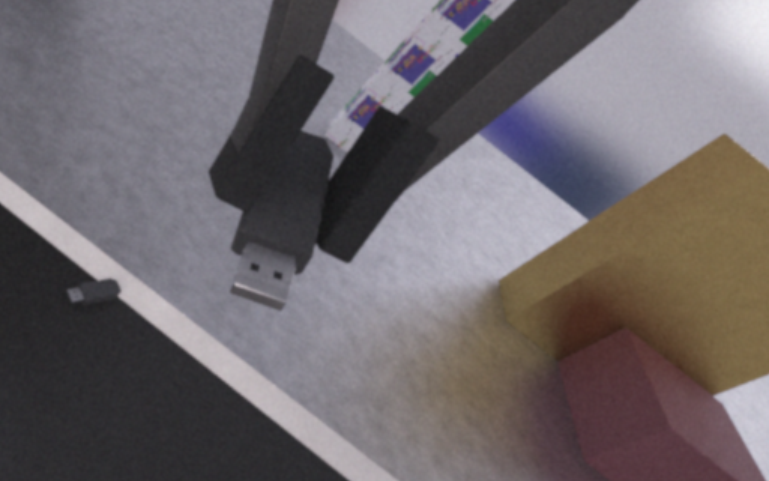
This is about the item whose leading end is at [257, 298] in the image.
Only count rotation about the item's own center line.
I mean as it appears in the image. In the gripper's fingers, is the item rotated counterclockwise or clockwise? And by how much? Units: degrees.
Counterclockwise, 19 degrees

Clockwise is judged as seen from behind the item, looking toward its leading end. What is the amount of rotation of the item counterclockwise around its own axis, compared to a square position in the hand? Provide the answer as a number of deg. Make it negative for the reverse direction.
-19

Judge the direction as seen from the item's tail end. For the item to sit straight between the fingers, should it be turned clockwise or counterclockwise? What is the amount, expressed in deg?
Counterclockwise, 19 degrees
